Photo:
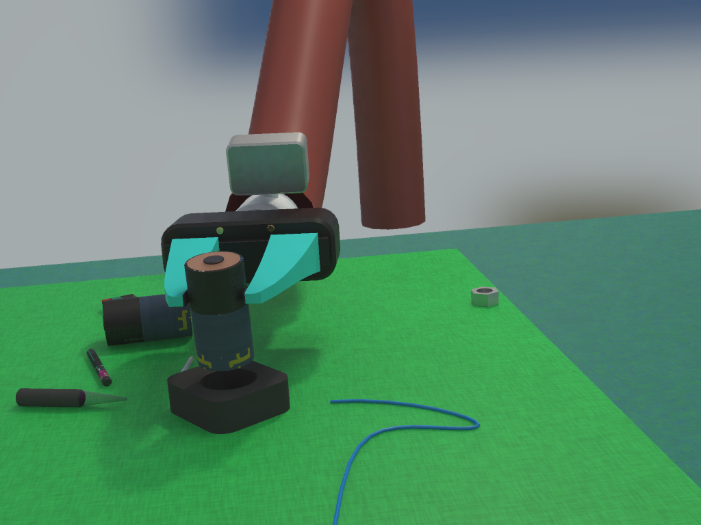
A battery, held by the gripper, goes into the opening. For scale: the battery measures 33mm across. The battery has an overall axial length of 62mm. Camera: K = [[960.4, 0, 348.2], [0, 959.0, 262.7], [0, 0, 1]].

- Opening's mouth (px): (228, 379)
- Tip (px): (226, 358)
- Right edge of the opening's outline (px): (257, 375)
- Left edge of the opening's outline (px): (200, 382)
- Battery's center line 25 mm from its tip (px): (221, 319)
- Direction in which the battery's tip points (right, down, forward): [0.07, 0.93, 0.35]
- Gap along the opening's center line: 13.2 mm
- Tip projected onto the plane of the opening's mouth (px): (228, 380)
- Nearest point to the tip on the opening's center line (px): (226, 357)
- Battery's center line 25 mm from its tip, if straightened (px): (222, 317)

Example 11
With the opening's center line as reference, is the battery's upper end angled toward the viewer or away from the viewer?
Toward

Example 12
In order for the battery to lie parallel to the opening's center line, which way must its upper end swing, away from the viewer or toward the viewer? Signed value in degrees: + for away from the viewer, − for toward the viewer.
6

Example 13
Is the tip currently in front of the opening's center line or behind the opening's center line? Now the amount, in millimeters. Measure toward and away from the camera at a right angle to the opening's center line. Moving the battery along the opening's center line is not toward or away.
In front, 1.5 mm
